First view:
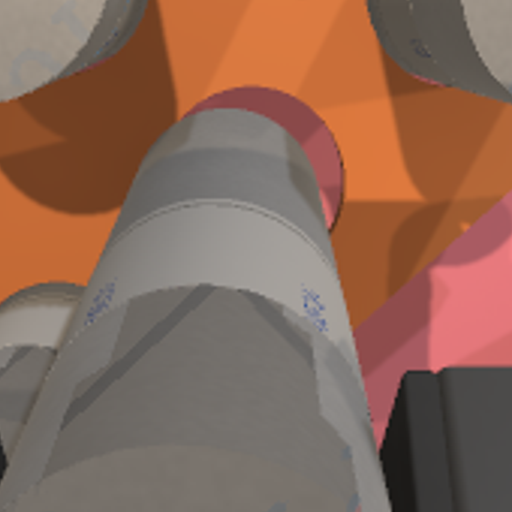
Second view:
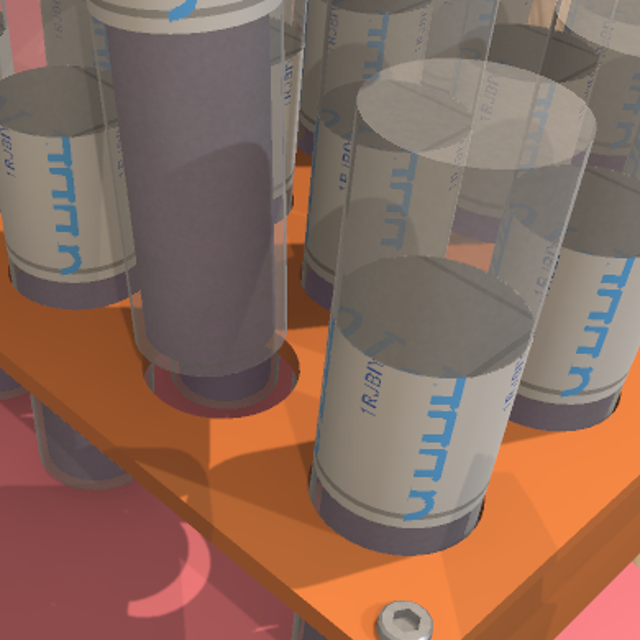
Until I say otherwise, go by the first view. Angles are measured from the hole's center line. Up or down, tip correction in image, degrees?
Down 4°
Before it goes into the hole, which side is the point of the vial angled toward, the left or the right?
It's angled toward the right.
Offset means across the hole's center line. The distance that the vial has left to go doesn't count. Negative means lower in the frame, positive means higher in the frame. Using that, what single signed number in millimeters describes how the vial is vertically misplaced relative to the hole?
-1.6 mm
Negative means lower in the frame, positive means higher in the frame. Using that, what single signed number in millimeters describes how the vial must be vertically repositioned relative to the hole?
+1.6 mm
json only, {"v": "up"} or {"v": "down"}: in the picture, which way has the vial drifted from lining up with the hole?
{"v": "down"}
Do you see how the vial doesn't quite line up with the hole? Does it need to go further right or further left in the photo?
It needs to go further right.
